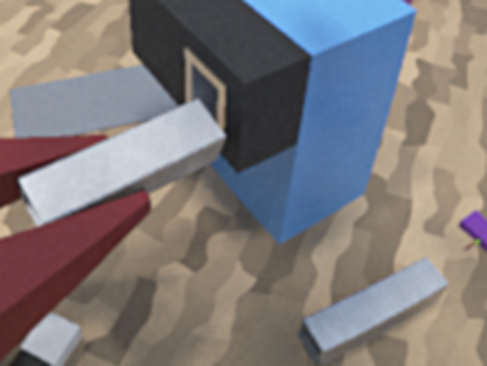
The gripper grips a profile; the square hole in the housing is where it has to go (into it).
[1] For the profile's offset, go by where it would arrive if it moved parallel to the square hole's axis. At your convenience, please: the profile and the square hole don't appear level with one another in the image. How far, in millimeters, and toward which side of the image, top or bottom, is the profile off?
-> Toward the bottom, 10 mm
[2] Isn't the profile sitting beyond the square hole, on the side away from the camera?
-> No
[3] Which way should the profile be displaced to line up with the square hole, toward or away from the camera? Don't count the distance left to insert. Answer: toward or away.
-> away
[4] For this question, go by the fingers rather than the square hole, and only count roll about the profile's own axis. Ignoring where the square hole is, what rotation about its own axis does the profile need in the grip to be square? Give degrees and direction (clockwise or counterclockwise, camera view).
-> 17° counterclockwise
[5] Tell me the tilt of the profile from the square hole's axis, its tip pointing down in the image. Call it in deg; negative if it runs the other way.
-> -3
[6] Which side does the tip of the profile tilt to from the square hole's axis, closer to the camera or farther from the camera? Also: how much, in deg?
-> 2° farther
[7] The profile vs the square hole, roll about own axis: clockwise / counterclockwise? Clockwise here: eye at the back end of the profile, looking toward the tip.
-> Clockwise
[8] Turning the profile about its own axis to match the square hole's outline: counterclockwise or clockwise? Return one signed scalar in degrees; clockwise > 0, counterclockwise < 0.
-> -17
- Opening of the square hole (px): (204, 94)
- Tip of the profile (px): (206, 130)
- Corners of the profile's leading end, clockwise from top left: (196, 97), (226, 136), (215, 161), (188, 123)
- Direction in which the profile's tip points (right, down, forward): [0.82, -0.34, 0.47]
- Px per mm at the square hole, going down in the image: 3.2
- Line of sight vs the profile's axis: 65°
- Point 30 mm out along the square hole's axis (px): (116, 129)
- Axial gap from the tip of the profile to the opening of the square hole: 7 mm
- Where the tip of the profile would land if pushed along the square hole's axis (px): (225, 121)
